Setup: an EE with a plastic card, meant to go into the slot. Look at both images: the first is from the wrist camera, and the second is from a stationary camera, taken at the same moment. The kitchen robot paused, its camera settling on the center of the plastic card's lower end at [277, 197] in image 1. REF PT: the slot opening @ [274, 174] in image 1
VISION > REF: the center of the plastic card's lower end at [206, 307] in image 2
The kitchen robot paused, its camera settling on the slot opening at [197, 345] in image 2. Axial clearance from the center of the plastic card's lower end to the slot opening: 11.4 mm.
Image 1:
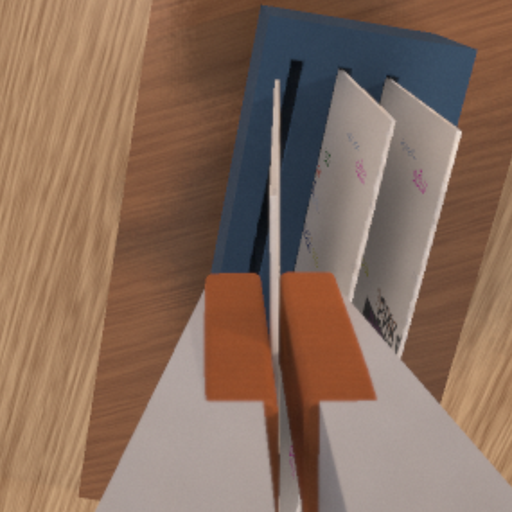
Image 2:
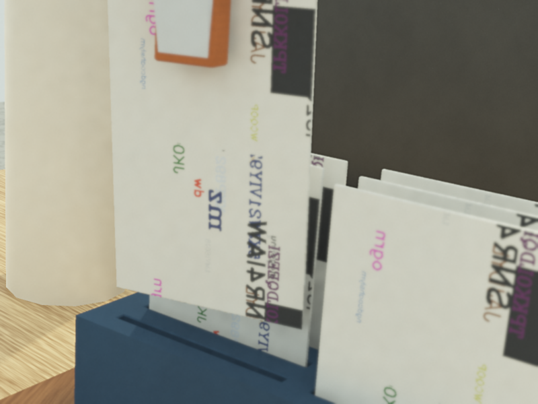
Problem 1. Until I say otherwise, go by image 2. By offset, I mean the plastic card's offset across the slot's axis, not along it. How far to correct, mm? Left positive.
1.7 mm
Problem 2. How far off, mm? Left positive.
-1.7 mm
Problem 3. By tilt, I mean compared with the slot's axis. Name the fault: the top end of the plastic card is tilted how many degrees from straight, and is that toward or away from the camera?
3.7 degrees toward the camera
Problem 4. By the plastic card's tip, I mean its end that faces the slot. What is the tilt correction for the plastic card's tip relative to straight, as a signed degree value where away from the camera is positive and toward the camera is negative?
-3.7°
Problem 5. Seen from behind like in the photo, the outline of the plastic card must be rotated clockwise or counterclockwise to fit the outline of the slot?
clockwise
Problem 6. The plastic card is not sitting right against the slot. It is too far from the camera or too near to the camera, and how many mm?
Too near to the camera, by 1.0 mm.
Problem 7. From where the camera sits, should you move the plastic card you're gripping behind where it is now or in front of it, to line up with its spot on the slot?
Behind
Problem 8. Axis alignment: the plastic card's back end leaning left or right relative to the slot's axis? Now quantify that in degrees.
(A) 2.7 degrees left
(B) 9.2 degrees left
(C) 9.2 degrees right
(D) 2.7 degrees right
A
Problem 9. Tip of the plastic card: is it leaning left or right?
Right.
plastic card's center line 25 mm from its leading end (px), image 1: [277, 235]
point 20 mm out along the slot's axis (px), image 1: [280, 200]
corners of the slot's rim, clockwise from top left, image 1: [291, 59], [303, 61], [258, 280], [247, 279]
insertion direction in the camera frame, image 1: [0.06, -0.26, 0.96]
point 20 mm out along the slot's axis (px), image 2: [201, 274]
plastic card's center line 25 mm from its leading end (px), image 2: [206, 216]
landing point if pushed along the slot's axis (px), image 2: [203, 347]
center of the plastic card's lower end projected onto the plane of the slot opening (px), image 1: [273, 182]
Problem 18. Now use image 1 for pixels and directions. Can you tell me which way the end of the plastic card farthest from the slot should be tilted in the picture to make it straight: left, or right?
Right
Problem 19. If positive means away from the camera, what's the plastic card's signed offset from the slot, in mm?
+1.9 mm
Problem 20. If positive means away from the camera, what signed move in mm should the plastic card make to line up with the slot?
-1.9 mm
